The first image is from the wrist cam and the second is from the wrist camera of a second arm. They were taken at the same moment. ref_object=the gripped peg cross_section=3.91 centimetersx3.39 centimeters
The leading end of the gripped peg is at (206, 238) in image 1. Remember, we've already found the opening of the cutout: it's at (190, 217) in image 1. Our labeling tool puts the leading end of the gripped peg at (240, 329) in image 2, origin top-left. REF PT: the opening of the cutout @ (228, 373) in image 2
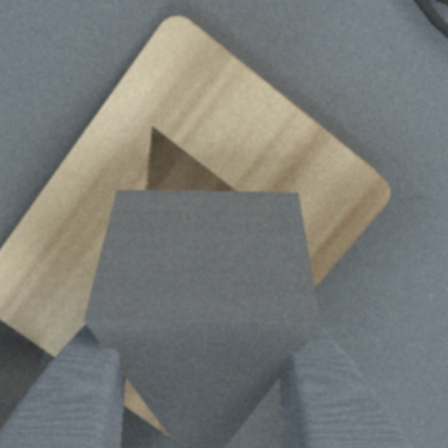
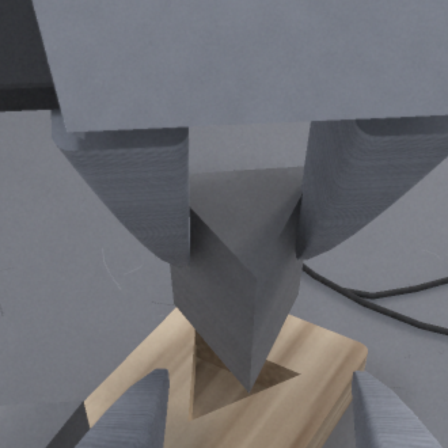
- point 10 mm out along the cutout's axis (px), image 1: (190, 227)
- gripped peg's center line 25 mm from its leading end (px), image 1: (204, 295)
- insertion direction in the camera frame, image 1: [0.03, -0.34, 0.94]
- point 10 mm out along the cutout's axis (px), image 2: (228, 351)
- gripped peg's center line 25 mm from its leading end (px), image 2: (242, 277)
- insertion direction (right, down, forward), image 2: [-0.01, 0.68, 0.74]
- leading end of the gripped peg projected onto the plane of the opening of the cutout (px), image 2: (240, 372)
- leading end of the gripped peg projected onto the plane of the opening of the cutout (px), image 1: (206, 217)

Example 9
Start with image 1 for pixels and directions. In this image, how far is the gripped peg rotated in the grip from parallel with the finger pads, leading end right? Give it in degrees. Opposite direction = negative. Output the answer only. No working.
0.8

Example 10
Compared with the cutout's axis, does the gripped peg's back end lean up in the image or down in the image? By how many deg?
12.3° down

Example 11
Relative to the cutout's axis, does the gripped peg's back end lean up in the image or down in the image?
down

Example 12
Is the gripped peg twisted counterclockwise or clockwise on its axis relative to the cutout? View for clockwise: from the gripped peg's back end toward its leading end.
counterclockwise

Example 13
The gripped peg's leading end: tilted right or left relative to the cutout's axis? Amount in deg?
0.8° right

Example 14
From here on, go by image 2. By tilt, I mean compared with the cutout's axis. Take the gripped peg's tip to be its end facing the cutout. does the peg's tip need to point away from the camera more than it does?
no
